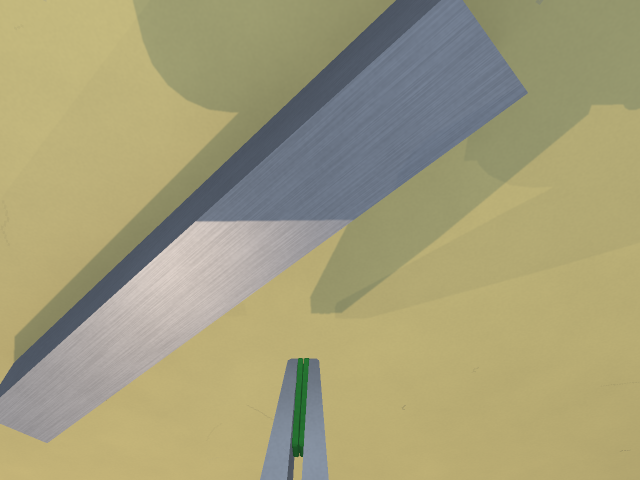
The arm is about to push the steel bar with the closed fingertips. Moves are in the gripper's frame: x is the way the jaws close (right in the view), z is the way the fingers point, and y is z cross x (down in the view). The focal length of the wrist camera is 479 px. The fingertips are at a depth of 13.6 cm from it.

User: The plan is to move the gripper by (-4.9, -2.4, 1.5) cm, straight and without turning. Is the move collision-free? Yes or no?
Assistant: No

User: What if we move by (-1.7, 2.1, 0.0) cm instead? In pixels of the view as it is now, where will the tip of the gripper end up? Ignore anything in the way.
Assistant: (251, 405)
